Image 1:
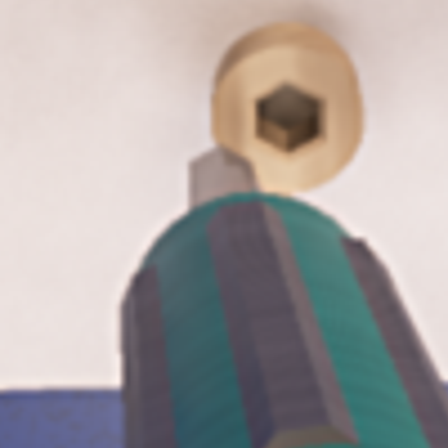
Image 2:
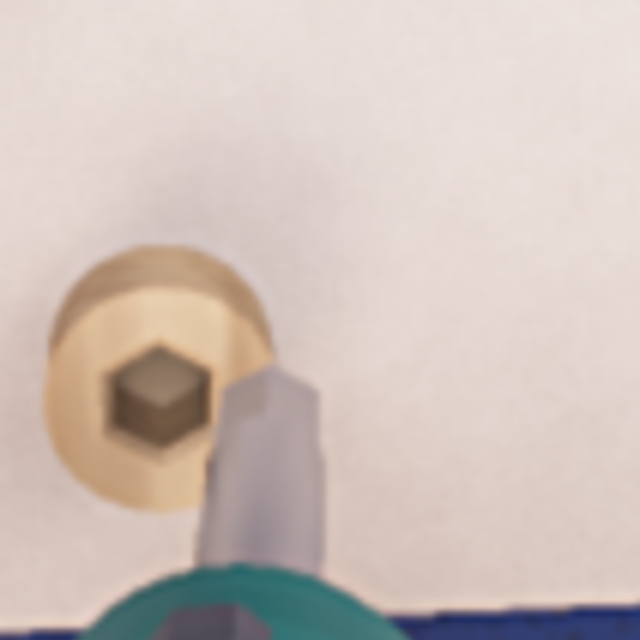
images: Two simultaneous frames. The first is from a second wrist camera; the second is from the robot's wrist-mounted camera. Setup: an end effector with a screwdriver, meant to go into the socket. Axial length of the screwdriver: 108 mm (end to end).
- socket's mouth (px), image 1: (287, 121)
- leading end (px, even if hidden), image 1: (219, 177)
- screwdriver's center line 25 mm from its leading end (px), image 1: (235, 242)
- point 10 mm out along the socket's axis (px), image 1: (289, 146)
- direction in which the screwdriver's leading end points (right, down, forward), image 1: [-0.07, -0.26, 0.96]
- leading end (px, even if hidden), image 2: (271, 412)
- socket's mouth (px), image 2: (161, 401)
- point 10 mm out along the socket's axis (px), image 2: (162, 448)
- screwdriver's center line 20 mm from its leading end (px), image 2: (261, 535)
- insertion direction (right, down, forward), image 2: [-0.05, -0.15, 0.99]
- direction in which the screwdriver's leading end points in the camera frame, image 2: [0.04, -0.21, 0.98]
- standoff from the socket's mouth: 11.7 mm
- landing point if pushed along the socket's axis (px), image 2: (264, 360)
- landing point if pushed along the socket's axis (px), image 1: (220, 147)
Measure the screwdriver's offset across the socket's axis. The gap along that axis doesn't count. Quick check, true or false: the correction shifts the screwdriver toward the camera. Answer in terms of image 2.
False
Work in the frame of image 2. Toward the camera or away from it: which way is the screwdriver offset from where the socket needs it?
Toward
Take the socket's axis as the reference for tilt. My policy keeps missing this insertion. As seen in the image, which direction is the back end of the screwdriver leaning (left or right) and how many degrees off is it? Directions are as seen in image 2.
Left, 5 degrees
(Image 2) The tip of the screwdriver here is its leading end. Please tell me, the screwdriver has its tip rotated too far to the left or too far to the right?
Too far to the right.
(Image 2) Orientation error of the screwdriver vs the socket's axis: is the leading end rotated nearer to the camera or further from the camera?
nearer
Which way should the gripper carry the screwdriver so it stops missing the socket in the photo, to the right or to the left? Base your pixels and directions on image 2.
It should carry it to the left.
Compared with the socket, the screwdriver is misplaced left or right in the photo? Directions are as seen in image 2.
Right
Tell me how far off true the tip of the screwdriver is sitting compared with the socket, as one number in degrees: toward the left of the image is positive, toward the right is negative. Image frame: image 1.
5°
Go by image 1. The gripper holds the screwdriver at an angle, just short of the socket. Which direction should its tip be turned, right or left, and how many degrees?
Right, 5 degrees
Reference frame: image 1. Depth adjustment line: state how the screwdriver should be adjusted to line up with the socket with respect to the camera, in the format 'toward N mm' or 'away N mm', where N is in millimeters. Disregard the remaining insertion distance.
toward 3.4 mm
